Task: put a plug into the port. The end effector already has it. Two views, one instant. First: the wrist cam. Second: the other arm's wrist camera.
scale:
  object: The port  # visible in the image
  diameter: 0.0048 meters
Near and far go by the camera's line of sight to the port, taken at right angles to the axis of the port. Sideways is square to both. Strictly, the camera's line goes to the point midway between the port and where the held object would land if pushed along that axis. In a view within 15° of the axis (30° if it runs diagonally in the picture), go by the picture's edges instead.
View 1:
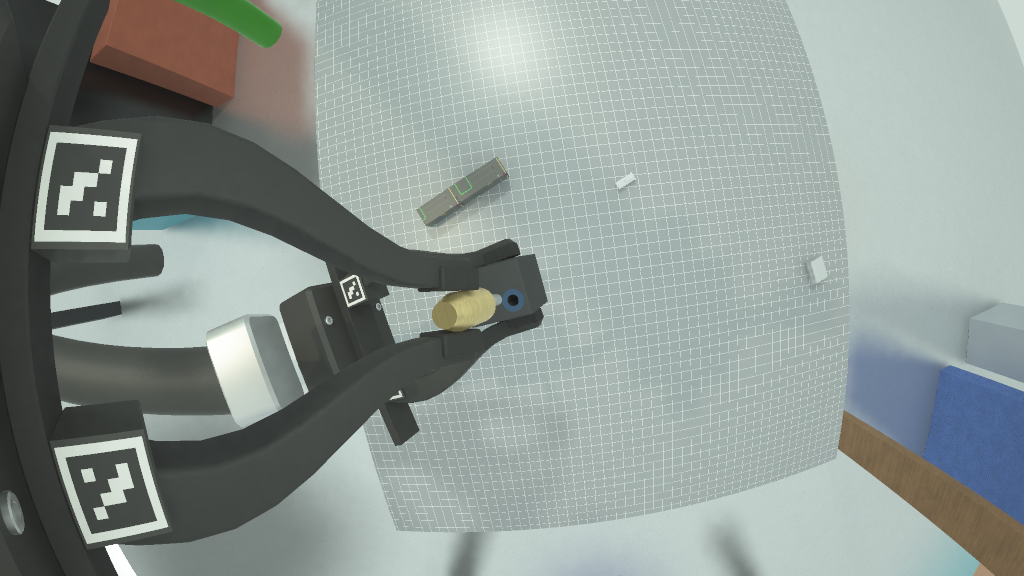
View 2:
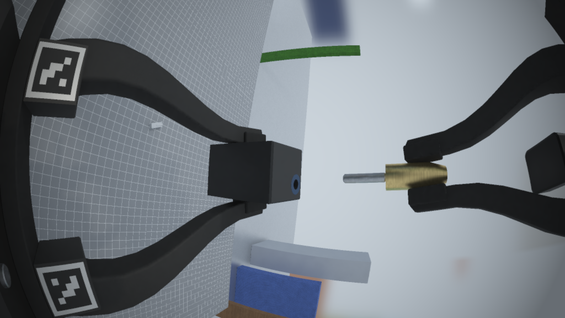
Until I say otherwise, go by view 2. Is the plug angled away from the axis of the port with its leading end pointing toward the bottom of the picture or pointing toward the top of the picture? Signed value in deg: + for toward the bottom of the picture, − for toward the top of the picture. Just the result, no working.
3
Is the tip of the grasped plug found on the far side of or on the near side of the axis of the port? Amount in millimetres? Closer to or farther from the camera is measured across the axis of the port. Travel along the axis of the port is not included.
Far side, 1.1 mm
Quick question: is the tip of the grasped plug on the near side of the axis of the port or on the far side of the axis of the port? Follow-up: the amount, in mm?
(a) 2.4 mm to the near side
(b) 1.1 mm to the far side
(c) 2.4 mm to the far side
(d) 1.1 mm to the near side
b
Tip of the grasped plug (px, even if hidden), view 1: (497, 299)
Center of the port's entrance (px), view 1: (513, 300)
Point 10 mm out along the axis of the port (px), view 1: (506, 304)
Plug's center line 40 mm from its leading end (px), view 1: (449, 313)
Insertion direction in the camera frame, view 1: [0.27, -0.11, 0.96]
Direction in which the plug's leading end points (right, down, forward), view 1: [0.27, -0.07, 0.96]
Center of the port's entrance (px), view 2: (295, 184)
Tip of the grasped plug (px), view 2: (343, 178)
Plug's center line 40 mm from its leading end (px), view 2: (437, 175)
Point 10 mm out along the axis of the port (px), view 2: (316, 185)
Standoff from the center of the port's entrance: 21.9 mm
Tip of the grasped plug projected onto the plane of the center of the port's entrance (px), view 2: (297, 177)
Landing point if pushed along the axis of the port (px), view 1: (513, 291)
